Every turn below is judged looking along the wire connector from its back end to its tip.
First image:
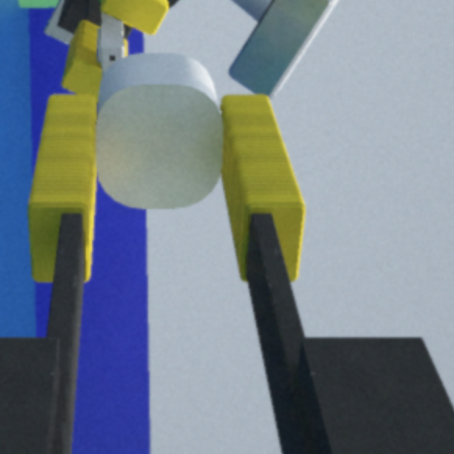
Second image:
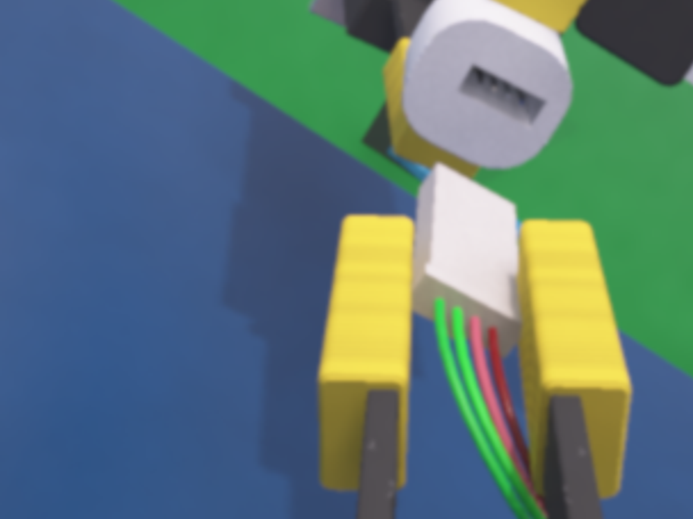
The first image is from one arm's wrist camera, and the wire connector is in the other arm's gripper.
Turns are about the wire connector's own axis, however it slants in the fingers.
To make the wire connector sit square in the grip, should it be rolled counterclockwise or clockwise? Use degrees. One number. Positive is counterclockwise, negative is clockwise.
30

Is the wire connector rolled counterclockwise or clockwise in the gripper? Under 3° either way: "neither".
clockwise
